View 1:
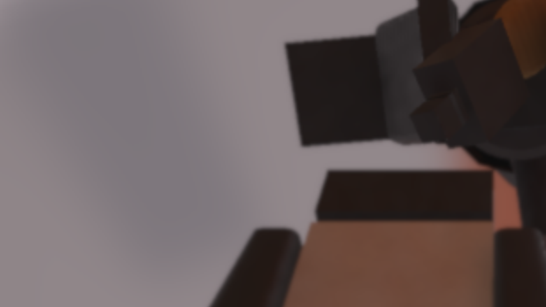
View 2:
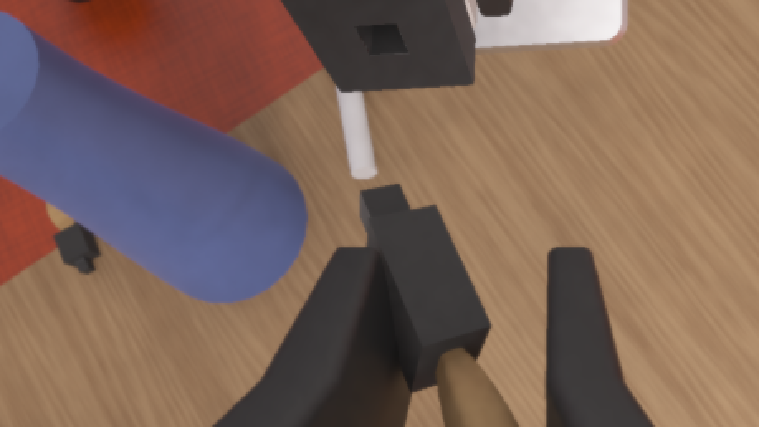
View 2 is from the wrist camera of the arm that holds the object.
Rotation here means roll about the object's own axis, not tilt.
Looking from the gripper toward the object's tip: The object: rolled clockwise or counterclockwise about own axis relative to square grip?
Clockwise

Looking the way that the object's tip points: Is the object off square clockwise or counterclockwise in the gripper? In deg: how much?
Clockwise, 18°

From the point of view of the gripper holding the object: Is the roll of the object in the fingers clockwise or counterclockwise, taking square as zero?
Clockwise

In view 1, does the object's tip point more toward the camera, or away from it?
Toward

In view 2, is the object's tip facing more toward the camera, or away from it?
Away
